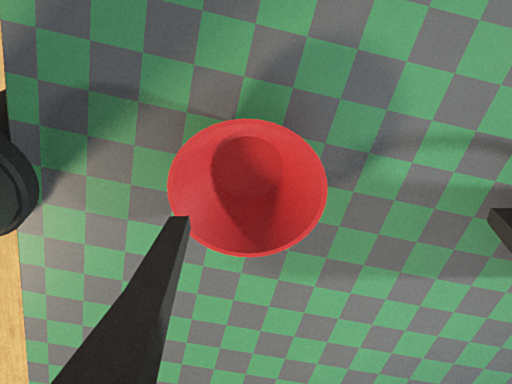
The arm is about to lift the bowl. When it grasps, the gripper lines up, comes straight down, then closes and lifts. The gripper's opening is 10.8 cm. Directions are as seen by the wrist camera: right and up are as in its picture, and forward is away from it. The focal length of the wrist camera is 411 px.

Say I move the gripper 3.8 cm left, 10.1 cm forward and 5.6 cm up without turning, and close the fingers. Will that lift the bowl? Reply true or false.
false
